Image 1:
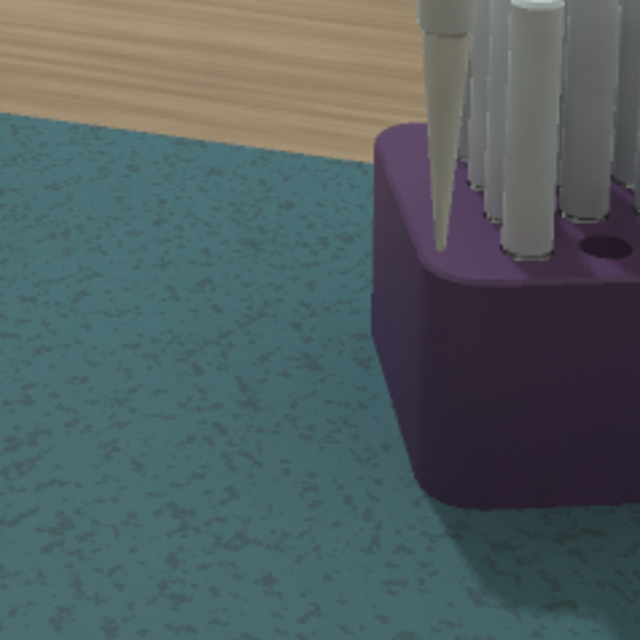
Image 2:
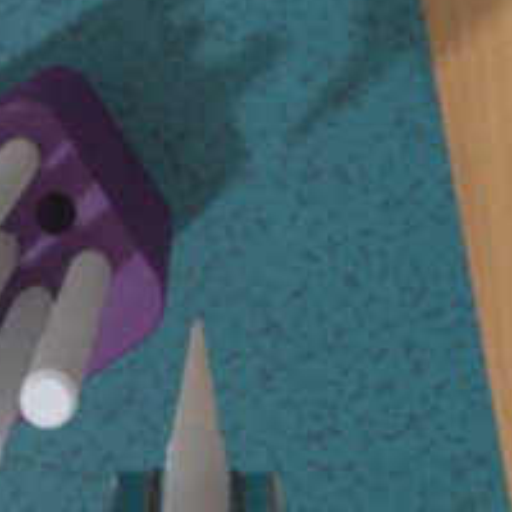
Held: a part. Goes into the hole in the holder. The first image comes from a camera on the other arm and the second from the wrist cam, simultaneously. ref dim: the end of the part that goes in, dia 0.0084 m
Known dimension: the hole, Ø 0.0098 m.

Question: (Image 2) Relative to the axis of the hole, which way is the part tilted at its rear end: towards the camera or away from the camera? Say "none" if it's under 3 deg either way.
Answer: none
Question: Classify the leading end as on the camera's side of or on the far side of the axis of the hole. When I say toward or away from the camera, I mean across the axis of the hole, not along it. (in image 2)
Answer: far side
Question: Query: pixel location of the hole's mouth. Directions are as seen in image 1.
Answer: (605, 247)
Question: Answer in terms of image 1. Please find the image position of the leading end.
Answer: (440, 248)
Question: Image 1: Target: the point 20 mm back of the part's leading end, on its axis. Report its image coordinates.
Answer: (443, 140)
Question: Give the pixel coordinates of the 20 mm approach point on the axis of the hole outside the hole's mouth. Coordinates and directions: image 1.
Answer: (611, 145)
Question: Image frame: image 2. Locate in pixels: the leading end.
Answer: (197, 323)
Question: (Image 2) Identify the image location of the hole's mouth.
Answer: (55, 213)
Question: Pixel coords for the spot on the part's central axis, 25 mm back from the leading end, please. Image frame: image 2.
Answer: (197, 394)
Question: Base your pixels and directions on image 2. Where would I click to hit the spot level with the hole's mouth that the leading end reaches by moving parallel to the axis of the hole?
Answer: (197, 303)
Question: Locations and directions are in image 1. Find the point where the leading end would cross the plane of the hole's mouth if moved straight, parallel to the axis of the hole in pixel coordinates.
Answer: (439, 295)
